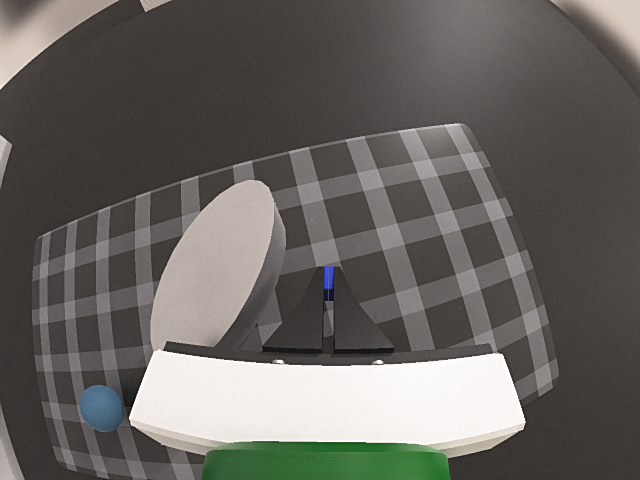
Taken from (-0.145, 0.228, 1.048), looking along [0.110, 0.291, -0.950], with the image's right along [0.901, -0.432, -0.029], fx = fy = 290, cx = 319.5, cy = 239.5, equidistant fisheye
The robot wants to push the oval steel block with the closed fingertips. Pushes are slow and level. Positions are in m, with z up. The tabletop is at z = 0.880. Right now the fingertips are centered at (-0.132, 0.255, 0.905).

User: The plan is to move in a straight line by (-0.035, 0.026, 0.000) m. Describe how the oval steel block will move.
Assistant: It slides, and turns counterclockwise by about 5° (seen from above).

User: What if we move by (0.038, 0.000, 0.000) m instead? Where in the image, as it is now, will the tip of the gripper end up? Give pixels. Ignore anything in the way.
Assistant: (393, 240)
